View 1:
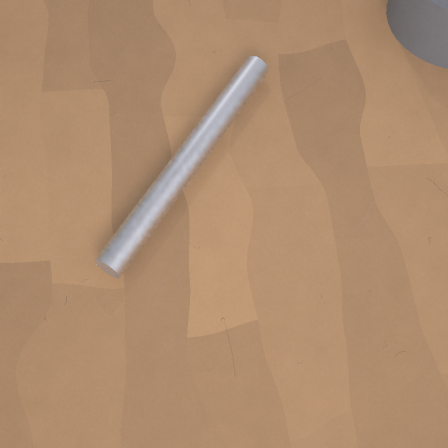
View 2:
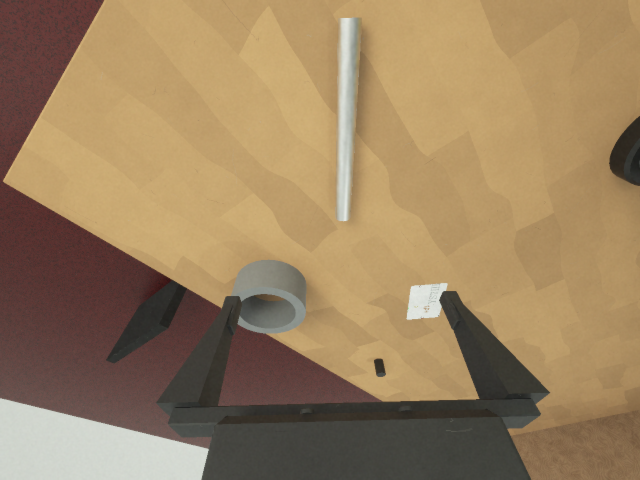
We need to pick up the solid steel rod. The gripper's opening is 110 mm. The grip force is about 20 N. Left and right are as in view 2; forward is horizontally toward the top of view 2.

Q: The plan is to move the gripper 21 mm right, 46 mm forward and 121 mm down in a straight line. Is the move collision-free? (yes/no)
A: yes
